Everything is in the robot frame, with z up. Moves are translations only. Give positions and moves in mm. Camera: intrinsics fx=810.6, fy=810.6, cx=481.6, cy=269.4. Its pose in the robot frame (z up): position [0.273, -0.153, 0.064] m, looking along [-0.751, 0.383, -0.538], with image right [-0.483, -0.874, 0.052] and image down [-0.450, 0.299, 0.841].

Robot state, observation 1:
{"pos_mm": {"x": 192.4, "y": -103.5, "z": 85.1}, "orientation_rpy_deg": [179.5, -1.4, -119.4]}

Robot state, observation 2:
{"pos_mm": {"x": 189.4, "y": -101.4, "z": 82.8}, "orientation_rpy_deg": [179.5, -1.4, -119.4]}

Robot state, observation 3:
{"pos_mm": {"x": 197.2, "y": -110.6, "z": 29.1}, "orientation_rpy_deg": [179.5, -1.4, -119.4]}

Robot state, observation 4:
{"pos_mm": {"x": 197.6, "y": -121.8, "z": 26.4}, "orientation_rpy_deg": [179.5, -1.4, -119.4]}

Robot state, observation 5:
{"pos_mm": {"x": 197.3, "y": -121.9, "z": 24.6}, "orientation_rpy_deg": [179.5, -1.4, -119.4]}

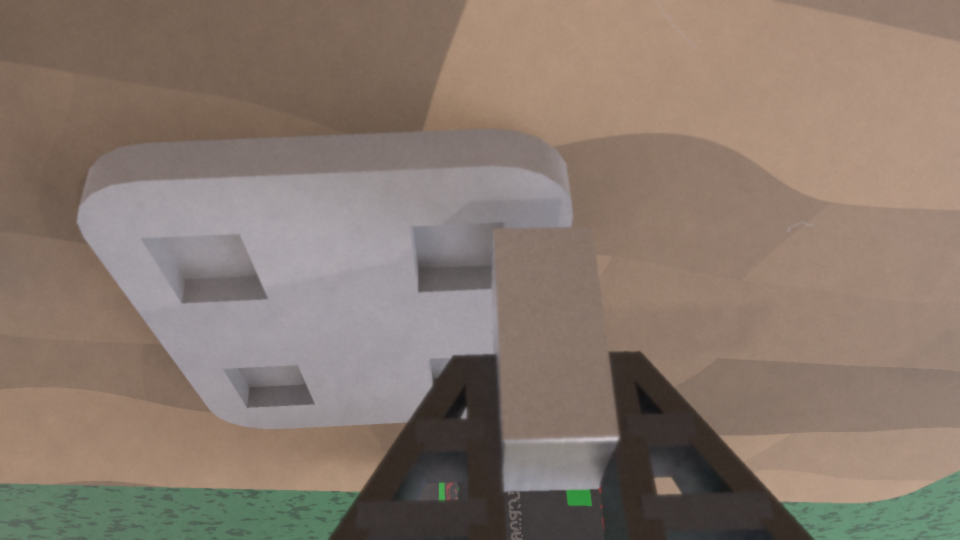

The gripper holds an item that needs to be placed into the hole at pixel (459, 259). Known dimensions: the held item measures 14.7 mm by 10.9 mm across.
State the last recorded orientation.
[179.5, -1.4, -119.4]
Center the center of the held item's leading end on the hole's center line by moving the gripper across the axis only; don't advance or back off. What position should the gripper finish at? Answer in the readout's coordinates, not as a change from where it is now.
{"x": 194.7, "y": -109.9, "z": 24.6}
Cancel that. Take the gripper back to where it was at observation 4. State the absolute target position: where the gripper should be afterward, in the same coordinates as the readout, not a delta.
{"x": 197.6, "y": -121.8, "z": 26.4}
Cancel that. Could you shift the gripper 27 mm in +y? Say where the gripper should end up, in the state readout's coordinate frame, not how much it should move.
{"x": 197.3, "y": -94.9, "z": 24.6}
